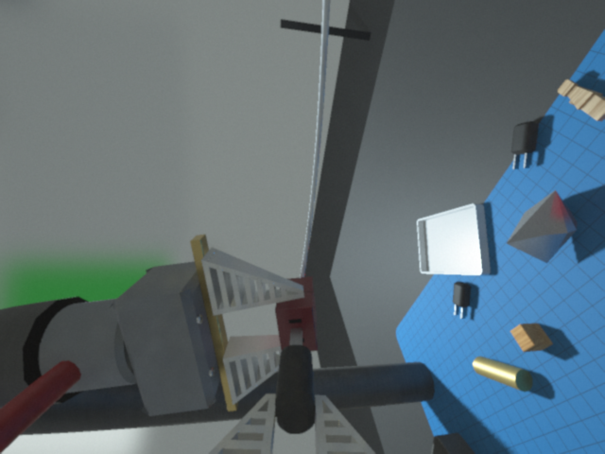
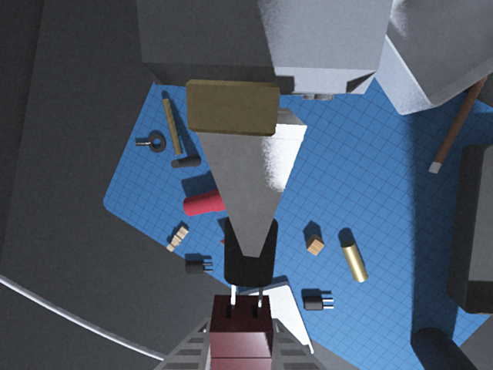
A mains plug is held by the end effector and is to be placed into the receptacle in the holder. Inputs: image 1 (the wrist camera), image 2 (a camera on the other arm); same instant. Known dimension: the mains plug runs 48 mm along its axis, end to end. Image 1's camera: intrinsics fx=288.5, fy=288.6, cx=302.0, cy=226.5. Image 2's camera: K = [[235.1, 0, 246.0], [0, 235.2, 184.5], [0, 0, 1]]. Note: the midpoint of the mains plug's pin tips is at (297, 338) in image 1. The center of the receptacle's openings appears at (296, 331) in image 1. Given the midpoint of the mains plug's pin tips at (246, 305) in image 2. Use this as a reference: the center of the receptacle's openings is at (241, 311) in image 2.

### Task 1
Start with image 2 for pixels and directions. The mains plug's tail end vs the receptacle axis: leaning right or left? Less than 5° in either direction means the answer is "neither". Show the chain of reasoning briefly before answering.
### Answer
Tip at (246, 305)
20 mm back along its center line: (248, 272)
If it were straight, that would be at (247, 272)
The difference has a component of 1.3 px right
At about 2.21 px/mm, that's 1.3 / 2.21 = 0.6 mm
Its tail end leans asin(0.6 / 20) = 2° that way, so its tip points left
=> neither
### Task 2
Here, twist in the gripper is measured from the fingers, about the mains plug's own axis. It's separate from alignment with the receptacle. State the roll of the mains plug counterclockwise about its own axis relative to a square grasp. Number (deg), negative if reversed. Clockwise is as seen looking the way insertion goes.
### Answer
5
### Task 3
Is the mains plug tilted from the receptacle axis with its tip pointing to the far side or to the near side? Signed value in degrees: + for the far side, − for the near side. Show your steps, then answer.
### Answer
If it were straight, the mains plug would be seen about 41° from end-on
It's seen about 42° from end-on
Its tail end leans 42 - 41 = 1° to the far side, so its tip points to the near side
=> -1
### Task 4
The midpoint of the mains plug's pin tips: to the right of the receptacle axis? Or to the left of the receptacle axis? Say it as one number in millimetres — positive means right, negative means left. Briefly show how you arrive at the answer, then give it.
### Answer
Tip at (246, 305), receptacle at (241, 311)
Gap along the axis ≈ 3.6 mm
Pushed straight in, it lands at (246, 310)
Its miss has a component of 4.8 px right
Scale that way ≈ 2.05 px/mm
Offset = 4.8 / 2.05 = 2.3 mm
=> 2.3
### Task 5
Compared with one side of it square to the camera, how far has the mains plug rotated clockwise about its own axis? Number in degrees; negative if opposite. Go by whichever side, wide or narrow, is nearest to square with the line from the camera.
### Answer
-1
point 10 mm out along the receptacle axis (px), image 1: (295, 342)
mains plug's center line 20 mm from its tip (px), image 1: (296, 365)
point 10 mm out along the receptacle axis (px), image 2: (241, 296)
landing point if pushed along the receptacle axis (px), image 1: (297, 334)
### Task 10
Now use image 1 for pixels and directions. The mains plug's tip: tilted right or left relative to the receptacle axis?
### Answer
left
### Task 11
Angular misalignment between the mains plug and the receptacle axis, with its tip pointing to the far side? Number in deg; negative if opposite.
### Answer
-1
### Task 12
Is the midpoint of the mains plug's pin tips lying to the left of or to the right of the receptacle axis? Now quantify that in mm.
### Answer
0.8 mm right
